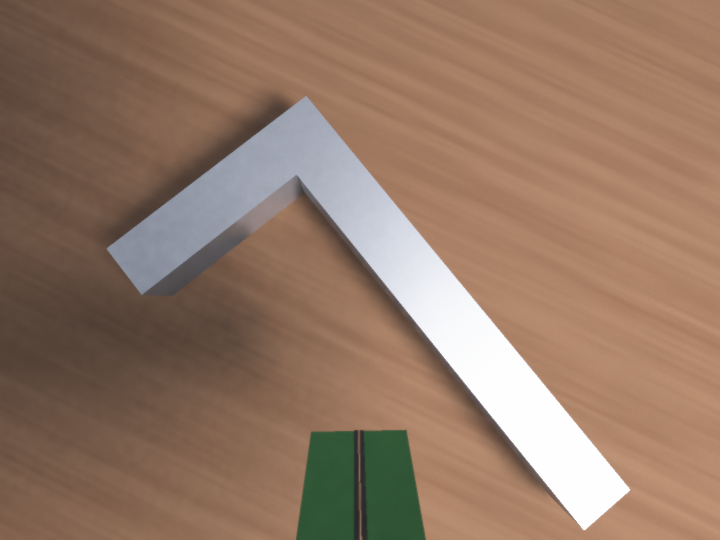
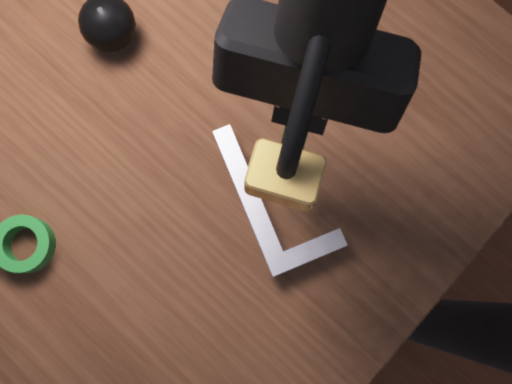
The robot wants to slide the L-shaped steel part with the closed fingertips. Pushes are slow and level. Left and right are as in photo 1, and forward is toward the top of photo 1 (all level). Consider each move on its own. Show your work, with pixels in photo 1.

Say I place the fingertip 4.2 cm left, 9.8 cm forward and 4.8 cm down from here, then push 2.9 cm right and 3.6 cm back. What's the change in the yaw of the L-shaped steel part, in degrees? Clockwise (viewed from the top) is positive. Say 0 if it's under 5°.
Center of mass: (371, 280)
Path: (231, 103) to (318, 211)
Looking along the push, its line passes 0.1 cm left of the center of mass.
That leaves almost no lever to turn it.
Answer: 0

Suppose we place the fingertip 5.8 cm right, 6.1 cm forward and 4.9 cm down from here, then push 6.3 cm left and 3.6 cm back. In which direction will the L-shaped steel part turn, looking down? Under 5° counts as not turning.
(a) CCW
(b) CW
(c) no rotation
Center of mass: (371, 280)
Path: (537, 216) to (344, 326)
Looking along the push, its line passes 0.8 cm left of the center of mass.
Pushing on the left turns it clockwise.
Answer: b

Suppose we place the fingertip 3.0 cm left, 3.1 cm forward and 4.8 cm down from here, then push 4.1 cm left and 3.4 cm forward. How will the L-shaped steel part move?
Center of mass: (371, 280)
Path: (264, 308) to (140, 202)
Looking along the push, its line passes 2.8 cm left of the center of mass.
Pushing on the left turns it clockwise.
Answer: It slides, and turns clockwise by about 15° (seen from above).

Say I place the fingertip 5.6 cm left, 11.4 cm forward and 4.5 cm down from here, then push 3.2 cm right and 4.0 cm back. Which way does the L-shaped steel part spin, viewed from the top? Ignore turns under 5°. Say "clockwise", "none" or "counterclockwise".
Center of mass: (371, 280)
Path: (187, 53) to (283, 173)
The line of the push goes through the center of mass.
That leaves almost no lever to turn it.
Answer: none

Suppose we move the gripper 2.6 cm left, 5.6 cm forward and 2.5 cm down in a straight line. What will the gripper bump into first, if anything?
Path of the gripper's tip: (359, 463) to (264, 215)
Height above the table: 5.5 cm to 3.0 cm
Nothing is in the way.
Answer: Nothing

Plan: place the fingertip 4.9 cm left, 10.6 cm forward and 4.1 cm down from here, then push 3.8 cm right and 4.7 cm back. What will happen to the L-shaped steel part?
Center of mass: (371, 280)
Path: (203, 69) to (322, 217)
The line of the push goes through the center of mass.
That leaves almost no lever to turn it.
Answer: It slides along with almost no turn.

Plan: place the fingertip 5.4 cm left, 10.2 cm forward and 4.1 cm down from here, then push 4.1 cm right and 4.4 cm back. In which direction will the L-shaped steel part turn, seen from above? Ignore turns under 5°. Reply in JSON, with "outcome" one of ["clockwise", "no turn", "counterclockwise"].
Center of mass: (371, 280)
Path: (188, 81) to (317, 218)
Looking along the push, its line passes 0.1 cm left of the center of mass.
That leaves almost no lever to turn it.
Answer: {"outcome": "no turn"}
